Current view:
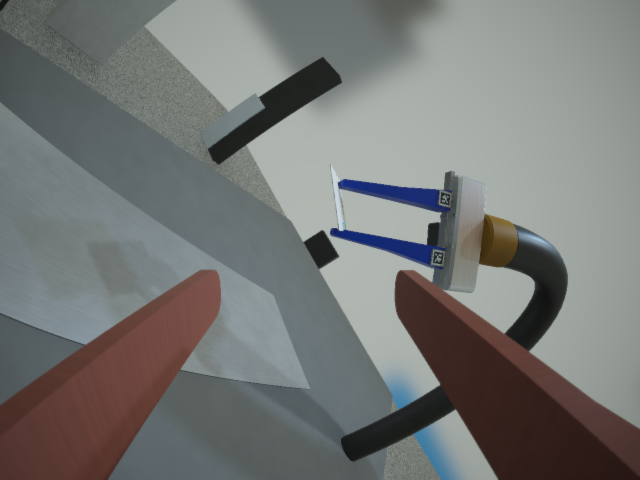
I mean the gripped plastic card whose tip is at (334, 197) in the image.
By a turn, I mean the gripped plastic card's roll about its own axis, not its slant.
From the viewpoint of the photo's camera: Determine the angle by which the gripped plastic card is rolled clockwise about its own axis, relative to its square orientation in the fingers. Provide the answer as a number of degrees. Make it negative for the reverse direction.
-16
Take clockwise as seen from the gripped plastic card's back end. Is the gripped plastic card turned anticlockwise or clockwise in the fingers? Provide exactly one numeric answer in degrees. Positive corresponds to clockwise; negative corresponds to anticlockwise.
+16
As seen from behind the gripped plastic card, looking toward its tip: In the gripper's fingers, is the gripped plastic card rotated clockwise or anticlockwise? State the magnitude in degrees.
16 degrees clockwise
